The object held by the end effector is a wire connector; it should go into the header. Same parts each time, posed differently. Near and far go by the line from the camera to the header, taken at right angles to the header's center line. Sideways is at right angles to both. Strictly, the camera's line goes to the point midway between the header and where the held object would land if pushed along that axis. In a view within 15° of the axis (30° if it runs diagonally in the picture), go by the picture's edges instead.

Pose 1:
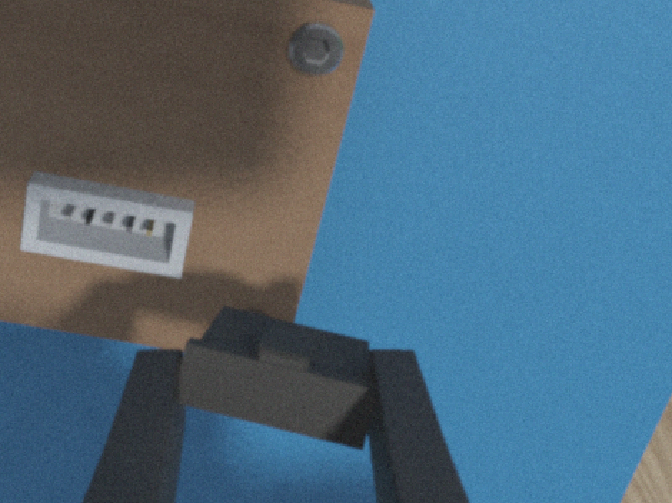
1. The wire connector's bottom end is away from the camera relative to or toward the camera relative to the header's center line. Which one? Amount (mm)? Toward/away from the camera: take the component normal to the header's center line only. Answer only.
away, 0.4 mm
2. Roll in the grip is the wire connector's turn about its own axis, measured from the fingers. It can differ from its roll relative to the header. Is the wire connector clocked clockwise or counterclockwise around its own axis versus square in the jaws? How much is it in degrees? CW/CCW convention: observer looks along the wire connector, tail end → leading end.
clockwise, 12°
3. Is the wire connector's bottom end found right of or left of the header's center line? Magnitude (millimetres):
right, 22.3 mm
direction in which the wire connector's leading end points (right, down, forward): [0.11, -0.08, 0.99]
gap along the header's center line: 17.3 mm

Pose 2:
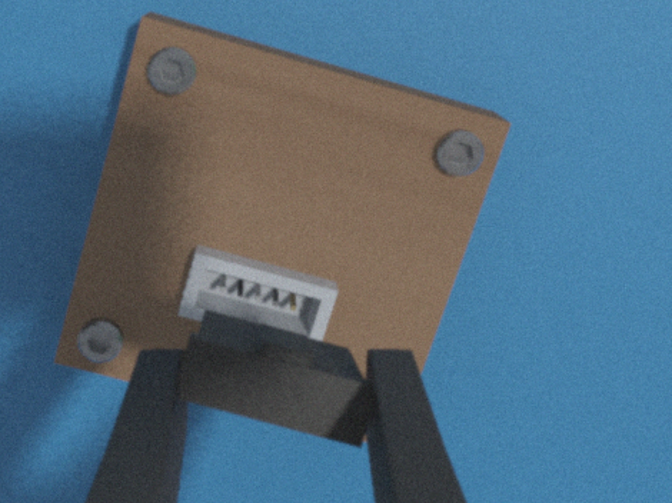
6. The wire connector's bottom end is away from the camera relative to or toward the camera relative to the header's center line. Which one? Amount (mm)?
toward, 5.2 mm
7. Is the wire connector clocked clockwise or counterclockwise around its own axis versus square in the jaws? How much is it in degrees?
clockwise, 16°
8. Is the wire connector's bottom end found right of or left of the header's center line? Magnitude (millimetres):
right, 1.4 mm
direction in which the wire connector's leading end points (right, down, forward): [-0.04, -0.02, 1.00]
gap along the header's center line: 25.3 mm

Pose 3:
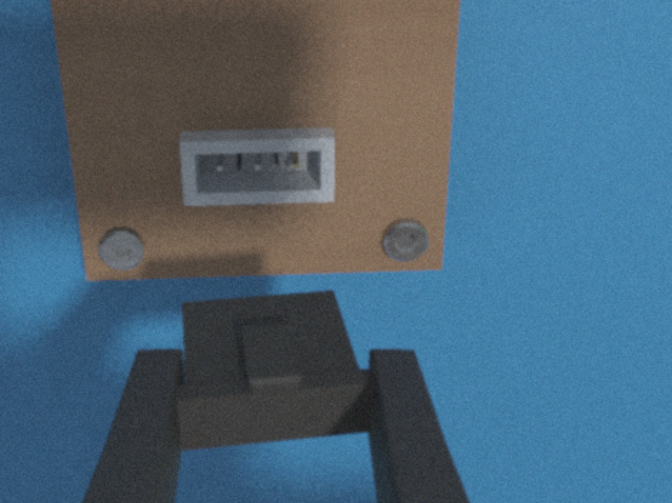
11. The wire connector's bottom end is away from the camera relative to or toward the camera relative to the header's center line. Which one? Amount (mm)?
away, 3.5 mm
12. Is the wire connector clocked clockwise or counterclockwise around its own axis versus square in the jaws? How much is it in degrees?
counterclockwise, 1°
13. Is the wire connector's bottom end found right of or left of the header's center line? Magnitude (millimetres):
left, 0.2 mm
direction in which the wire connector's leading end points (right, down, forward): [-0.12, -0.41, 0.90]
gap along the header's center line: 26.8 mm

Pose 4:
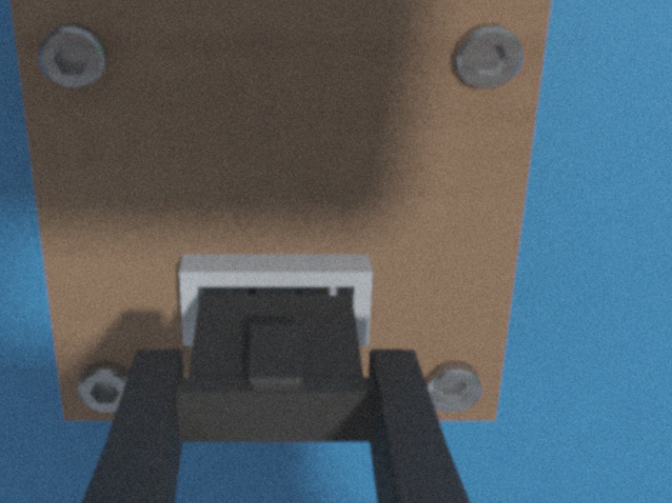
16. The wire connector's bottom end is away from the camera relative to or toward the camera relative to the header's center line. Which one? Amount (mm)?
0.0 mm
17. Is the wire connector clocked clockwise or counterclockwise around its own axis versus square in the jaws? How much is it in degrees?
0°
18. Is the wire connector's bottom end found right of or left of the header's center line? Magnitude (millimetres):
0.0 mm
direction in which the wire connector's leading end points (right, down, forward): [0.00, -0.42, 0.91]
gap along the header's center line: 0.8 mm

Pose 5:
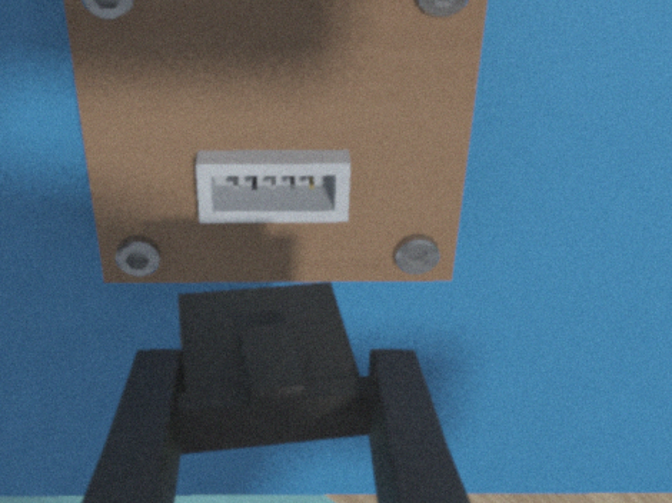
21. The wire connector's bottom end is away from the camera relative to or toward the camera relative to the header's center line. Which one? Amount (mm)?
toward, 4.2 mm
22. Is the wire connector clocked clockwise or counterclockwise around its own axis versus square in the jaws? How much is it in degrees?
clockwise, 1°
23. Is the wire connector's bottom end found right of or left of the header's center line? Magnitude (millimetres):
left, 2.0 mm
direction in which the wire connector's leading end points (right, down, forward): [-0.15, -0.53, 0.84]
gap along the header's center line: 26.3 mm

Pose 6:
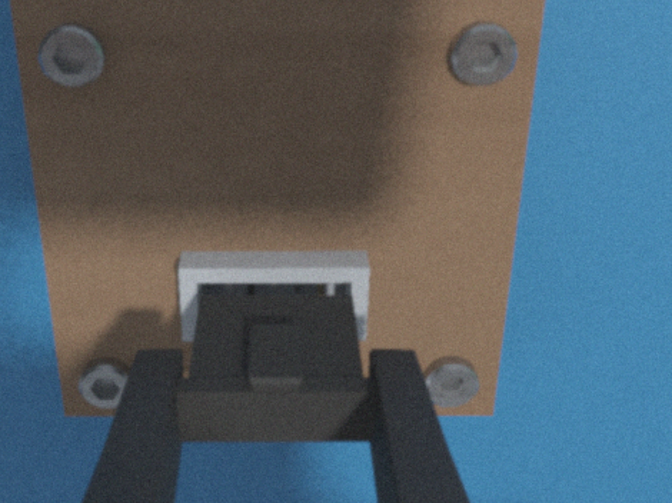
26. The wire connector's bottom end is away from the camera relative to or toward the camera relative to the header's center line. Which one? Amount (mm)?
toward, 0.1 mm
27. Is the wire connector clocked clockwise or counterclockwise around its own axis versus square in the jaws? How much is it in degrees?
0°
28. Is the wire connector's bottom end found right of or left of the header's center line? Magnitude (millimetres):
right, 0.2 mm
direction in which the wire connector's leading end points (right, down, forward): [0.00, -0.42, 0.91]
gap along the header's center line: 1.7 mm

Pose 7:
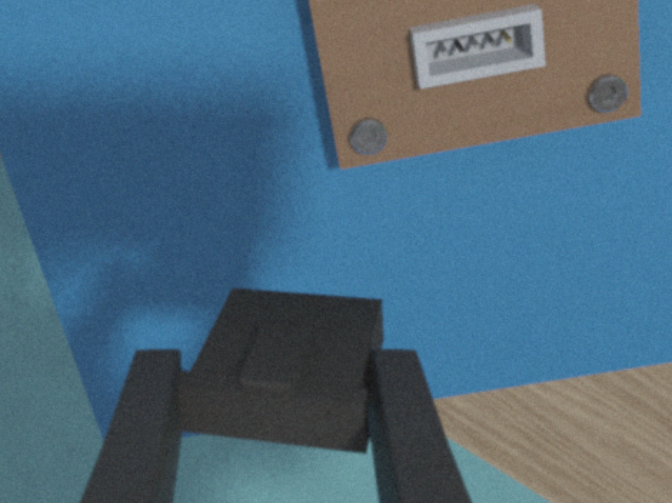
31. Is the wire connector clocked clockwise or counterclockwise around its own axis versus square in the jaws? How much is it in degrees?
counterclockwise, 5°
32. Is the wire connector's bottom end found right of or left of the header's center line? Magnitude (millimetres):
left, 30.0 mm
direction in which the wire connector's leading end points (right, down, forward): [0.25, -0.46, 0.85]
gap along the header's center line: 55.7 mm

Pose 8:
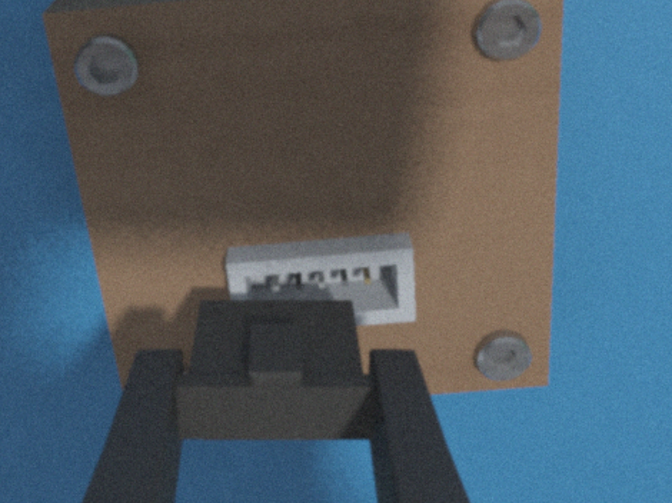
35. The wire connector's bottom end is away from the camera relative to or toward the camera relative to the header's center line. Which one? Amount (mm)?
away, 0.5 mm
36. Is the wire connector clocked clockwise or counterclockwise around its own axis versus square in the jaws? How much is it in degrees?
0°
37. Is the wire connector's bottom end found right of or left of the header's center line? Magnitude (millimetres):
left, 5.0 mm
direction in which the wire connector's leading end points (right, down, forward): [0.00, -0.36, 0.93]
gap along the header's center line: 3.8 mm
